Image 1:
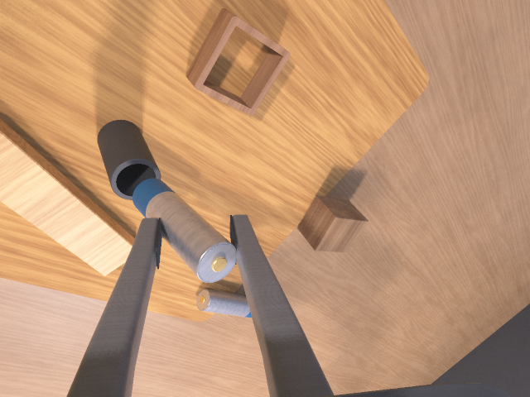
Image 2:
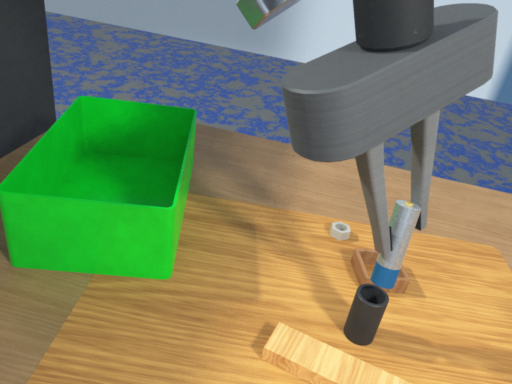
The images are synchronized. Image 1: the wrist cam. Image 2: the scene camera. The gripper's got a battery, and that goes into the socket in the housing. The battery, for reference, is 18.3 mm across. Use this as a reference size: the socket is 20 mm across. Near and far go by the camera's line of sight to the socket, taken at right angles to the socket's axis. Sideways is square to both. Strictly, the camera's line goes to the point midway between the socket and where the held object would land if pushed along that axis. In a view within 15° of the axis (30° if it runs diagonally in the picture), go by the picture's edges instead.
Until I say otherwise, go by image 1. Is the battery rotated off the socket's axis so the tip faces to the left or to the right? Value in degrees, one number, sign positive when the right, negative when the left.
-12
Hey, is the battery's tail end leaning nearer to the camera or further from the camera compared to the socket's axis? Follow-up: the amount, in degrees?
Nearer, 6°
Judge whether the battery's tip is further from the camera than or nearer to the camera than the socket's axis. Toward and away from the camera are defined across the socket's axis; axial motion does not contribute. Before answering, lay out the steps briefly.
Image 1: tip at (150, 194), socket at (136, 180)
Image 2: tip at (382, 282), socket at (372, 294)
Let g be the gap along the axis, d the offset away from image 1's camera, and s the offset to the right in image 1
s ≈ 3.5 mm
In image 1 it looks 8.9 mm out along the axis: 0.58 g + 0.81 d - 0.01 s = 8.9
In image 2 it looks 11.1 mm out along the axis: 0.77 g - 0.18 d + 0.61 s = 11.1
Solving: g = 12.2 mm, d = 2.3 mm
So: Further
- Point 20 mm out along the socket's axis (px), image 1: (145, 203)
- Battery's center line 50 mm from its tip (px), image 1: (199, 244)
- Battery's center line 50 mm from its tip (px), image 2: (402, 223)
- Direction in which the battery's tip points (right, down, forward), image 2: [-0.20, 0.93, 0.32]
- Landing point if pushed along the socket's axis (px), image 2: (377, 294)
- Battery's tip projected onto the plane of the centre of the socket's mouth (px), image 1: (144, 181)
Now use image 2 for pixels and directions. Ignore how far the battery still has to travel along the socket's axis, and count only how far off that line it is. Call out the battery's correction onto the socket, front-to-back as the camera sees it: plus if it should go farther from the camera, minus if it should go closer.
-2.7 mm
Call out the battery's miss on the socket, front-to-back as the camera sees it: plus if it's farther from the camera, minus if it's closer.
+2.7 mm
